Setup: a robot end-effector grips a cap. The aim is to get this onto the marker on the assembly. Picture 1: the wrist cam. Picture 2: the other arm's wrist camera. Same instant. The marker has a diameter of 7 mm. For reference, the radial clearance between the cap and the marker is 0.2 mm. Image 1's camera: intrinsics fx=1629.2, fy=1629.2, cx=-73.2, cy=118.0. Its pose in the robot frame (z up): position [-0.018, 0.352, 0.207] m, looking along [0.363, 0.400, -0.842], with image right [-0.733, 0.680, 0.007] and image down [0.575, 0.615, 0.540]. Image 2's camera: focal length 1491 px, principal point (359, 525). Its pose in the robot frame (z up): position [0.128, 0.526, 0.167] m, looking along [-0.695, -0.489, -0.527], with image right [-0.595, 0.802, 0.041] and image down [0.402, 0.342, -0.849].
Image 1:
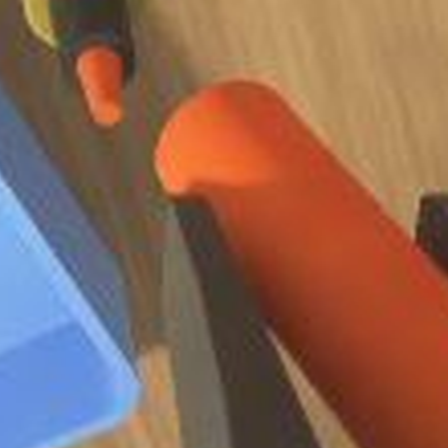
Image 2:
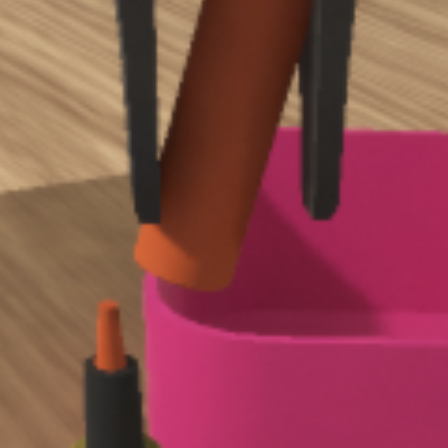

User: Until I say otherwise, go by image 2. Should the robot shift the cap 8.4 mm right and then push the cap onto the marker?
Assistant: No. That move goes the wrong way. Tilt the cap's back end 16° left, pivoting on its leading end. Shift the cap 8.4 mm left. Then guide it straight on.
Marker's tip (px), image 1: (107, 113)
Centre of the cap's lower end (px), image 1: (221, 141)
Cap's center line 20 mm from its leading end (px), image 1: (351, 298)
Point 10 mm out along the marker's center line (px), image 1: (121, 186)
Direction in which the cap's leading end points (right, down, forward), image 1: [-0.29, -0.51, 0.81]
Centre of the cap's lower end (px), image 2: (182, 269)
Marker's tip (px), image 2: (108, 304)
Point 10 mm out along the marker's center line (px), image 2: (103, 219)
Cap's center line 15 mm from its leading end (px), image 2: (219, 142)
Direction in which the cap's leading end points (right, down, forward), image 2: [-0.32, 0.83, 0.45]
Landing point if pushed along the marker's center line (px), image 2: (183, 302)
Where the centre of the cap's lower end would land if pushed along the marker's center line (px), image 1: (213, 114)
